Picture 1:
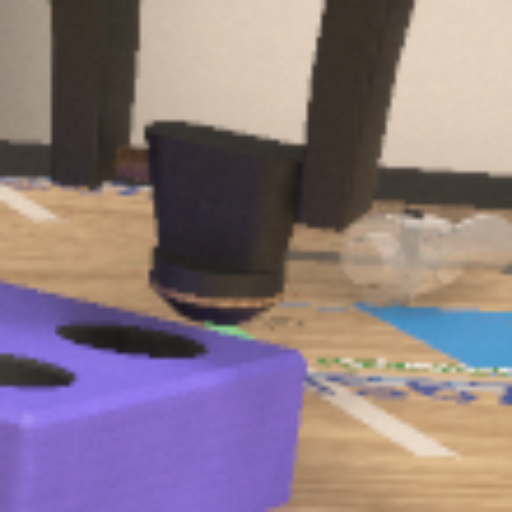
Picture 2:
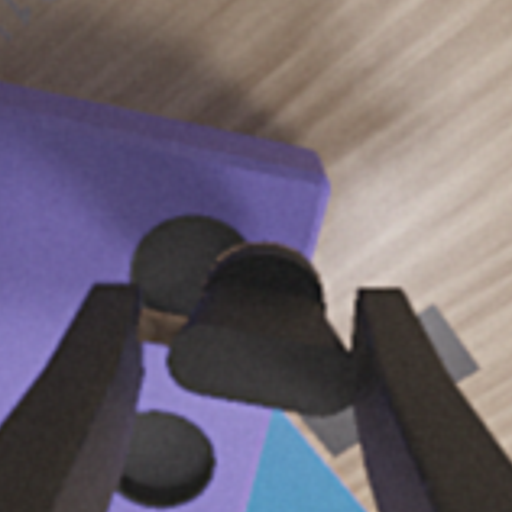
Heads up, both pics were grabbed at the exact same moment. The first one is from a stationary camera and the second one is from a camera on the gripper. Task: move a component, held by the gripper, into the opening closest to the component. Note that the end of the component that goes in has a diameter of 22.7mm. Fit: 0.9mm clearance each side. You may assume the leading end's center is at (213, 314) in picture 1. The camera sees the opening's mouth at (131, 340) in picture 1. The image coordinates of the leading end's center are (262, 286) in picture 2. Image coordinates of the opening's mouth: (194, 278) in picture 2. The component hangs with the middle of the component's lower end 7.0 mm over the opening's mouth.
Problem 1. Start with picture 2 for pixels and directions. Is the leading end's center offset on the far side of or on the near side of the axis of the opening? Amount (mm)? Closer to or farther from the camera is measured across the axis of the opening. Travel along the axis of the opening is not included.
near side, 2.0 mm
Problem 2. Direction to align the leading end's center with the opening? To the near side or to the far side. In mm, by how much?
far side, 2.0 mm
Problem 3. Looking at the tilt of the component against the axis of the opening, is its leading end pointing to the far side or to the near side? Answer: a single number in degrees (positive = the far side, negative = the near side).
-6
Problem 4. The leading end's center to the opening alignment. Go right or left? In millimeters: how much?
left, 13.4 mm
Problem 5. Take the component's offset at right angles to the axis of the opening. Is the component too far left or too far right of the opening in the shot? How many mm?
Right, 13.4 mm
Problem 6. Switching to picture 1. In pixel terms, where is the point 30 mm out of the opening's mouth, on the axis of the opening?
(152, 171)
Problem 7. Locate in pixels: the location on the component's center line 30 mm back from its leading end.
(229, 145)
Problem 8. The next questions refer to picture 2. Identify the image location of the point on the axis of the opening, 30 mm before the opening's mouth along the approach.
(182, 339)
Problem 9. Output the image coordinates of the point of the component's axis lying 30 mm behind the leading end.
(264, 369)
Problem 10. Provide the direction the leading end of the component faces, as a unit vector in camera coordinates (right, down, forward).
[0.03, -0.50, 0.86]
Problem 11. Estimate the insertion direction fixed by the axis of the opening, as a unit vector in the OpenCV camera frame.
[0.03, -0.41, 0.91]
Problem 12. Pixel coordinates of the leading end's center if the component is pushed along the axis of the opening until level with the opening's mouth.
(262, 274)
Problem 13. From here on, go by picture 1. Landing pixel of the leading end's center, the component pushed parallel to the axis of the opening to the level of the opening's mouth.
(208, 353)
